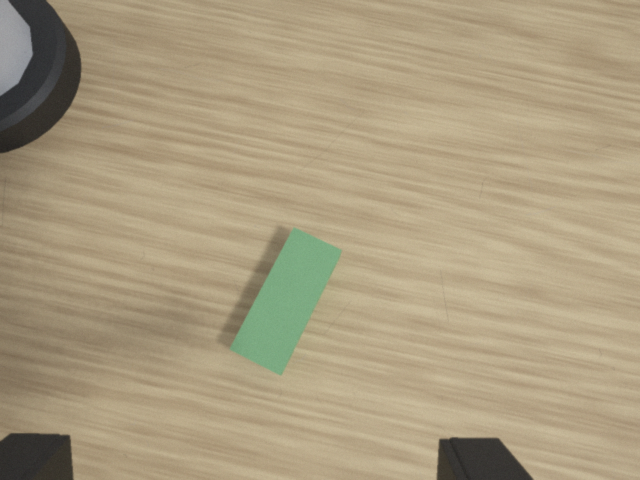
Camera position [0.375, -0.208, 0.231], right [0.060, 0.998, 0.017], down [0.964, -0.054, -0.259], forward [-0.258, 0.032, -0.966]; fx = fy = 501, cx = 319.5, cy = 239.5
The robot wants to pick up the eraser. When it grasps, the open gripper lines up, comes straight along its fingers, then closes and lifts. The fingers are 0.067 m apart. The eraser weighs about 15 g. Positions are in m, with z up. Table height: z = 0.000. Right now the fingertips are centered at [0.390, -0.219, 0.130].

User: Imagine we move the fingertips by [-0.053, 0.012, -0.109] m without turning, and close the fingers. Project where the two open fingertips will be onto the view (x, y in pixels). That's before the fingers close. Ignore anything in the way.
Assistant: [229, 282] and [388, 284]

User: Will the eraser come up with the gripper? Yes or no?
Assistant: No

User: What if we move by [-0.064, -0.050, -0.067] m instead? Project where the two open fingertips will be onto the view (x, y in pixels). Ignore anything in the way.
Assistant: [27, 239] and [223, 242]

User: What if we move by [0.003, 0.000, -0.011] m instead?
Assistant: [97, 468] and [425, 470]

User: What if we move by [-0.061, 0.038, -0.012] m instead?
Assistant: [273, 169] and [550, 173]

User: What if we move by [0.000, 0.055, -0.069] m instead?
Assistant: [347, 414] and [554, 416]
